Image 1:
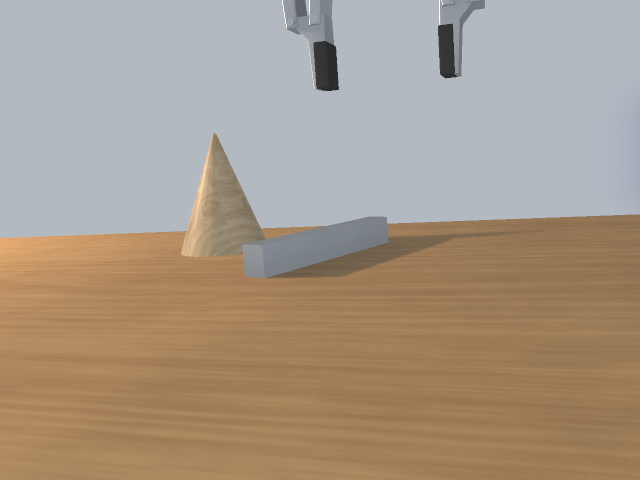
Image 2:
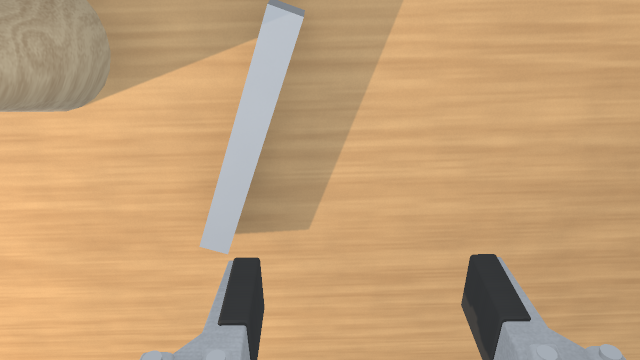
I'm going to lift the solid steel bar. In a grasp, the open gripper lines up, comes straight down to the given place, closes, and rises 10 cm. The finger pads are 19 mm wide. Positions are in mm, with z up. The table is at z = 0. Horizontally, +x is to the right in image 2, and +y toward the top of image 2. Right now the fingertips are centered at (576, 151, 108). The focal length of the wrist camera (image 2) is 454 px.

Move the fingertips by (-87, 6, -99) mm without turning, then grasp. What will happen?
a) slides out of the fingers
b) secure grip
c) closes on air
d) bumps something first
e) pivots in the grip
d
